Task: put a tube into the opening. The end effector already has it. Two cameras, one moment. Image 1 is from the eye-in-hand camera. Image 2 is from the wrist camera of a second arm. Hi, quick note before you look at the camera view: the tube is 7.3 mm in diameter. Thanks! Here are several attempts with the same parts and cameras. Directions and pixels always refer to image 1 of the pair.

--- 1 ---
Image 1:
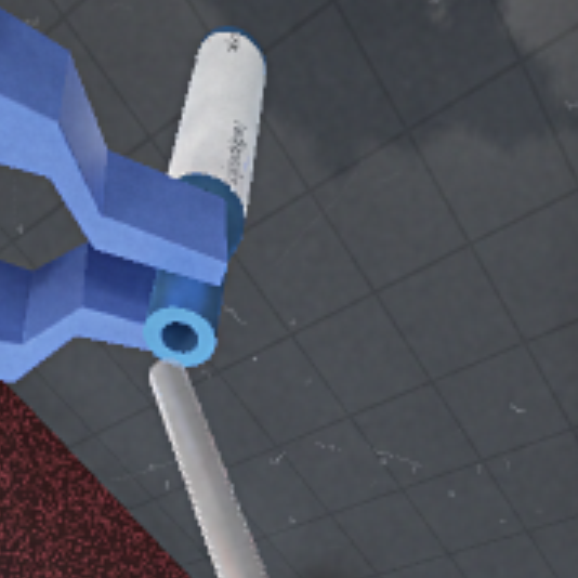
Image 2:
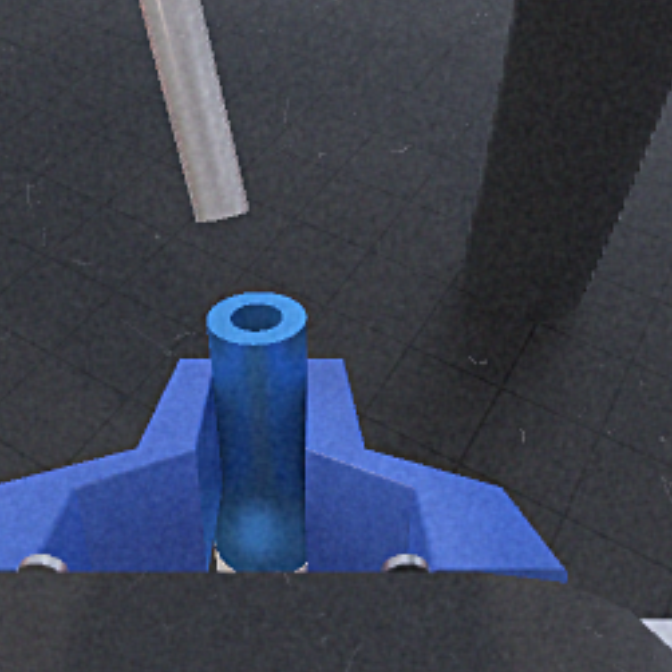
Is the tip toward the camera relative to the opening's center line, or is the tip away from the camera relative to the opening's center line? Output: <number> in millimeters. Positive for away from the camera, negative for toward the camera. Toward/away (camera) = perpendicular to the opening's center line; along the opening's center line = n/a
-3.9

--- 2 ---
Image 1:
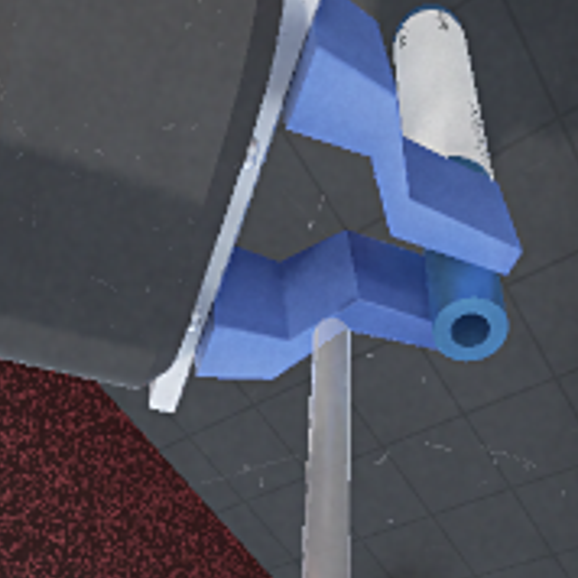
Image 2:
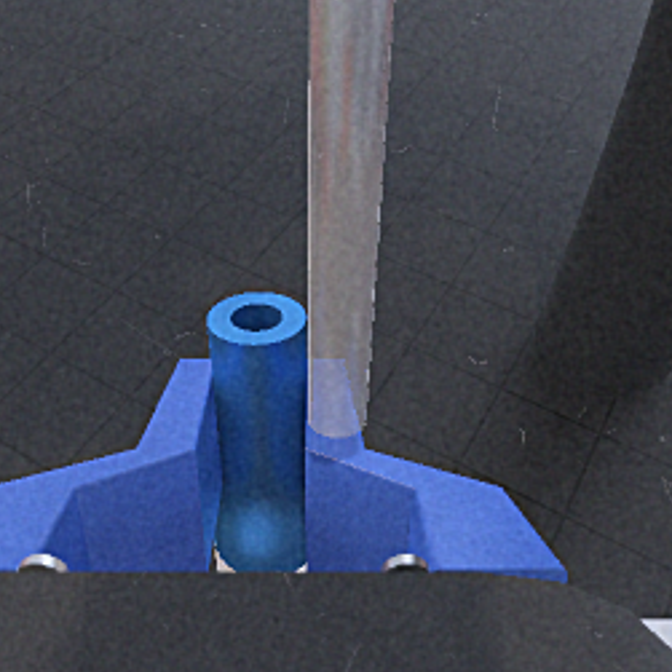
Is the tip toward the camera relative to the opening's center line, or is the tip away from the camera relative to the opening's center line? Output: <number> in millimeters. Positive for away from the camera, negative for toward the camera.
-1.9

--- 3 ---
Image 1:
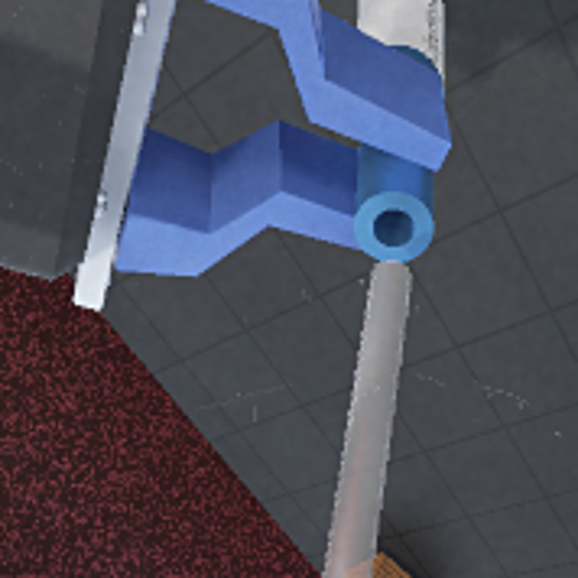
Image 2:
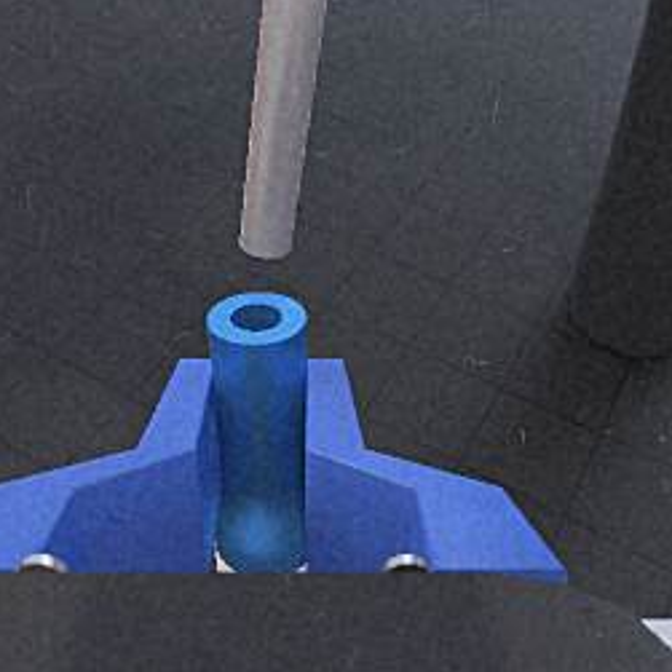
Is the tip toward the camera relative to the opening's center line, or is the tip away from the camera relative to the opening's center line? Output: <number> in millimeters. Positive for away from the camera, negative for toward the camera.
1.8

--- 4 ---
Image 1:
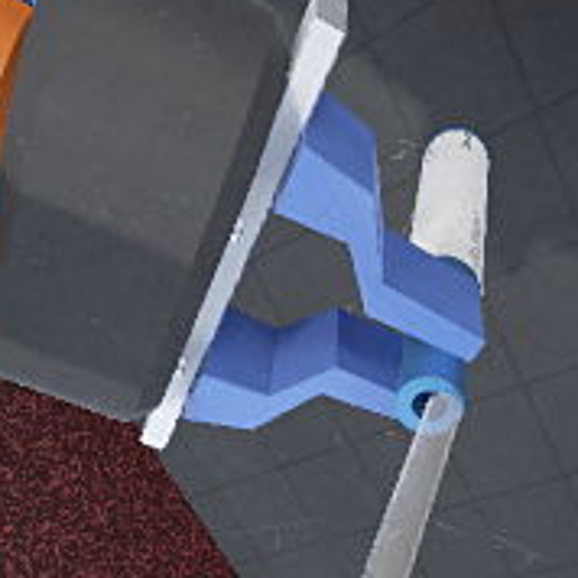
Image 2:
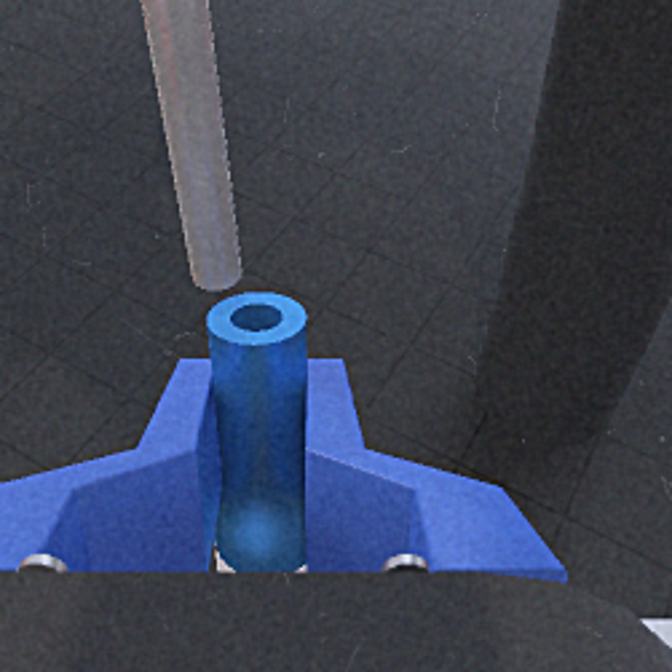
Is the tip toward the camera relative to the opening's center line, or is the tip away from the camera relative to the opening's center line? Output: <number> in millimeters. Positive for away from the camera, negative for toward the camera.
-4.6

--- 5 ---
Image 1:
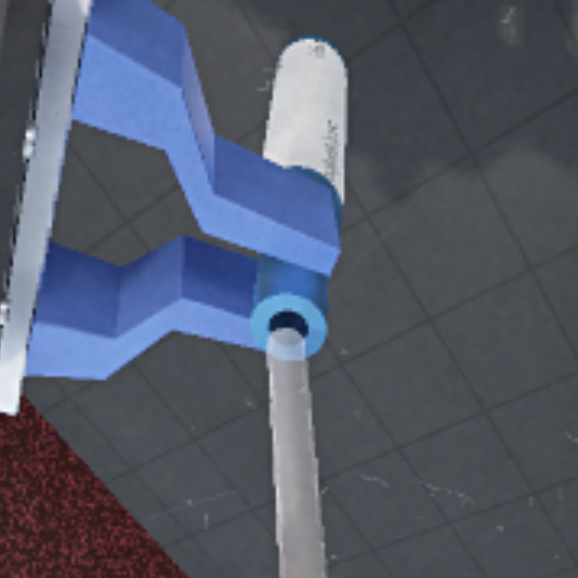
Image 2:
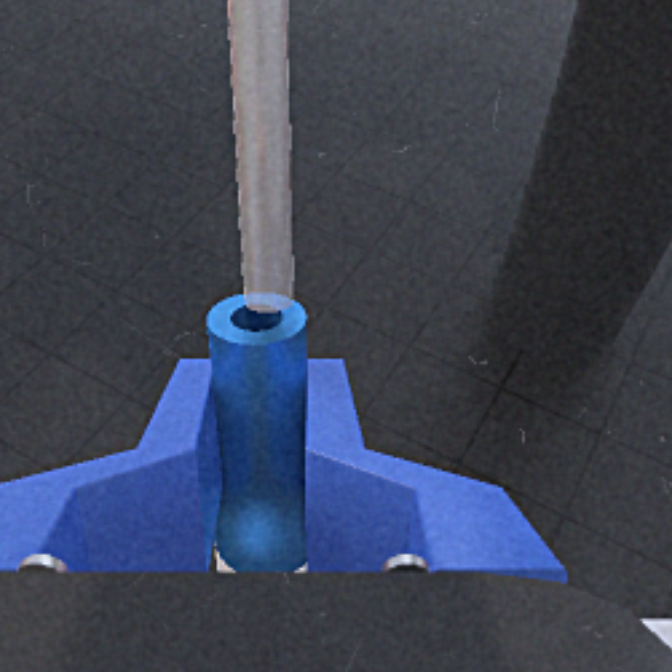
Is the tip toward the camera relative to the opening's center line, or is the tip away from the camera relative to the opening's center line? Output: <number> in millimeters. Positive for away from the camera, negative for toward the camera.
1.9

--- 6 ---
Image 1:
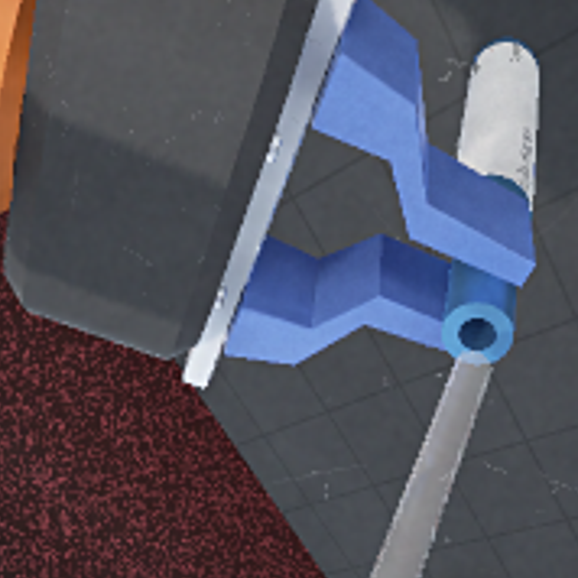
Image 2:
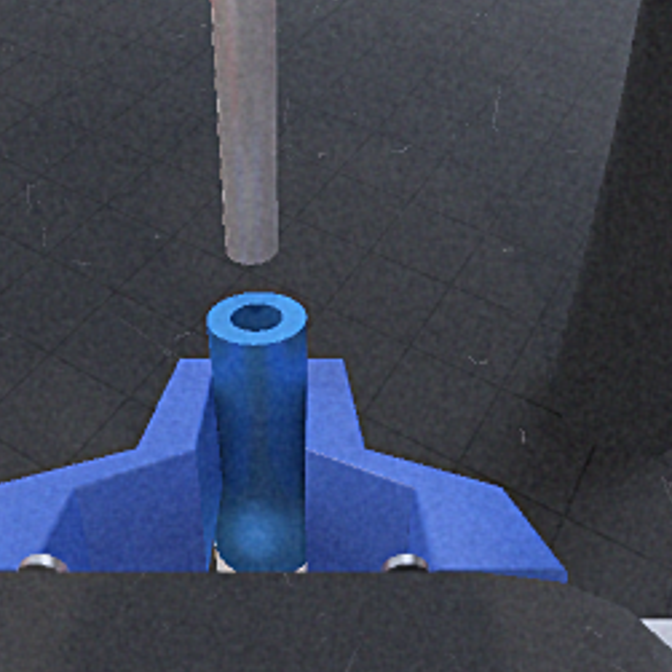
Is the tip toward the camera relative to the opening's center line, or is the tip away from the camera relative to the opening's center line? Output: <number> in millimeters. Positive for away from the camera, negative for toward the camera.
-0.3
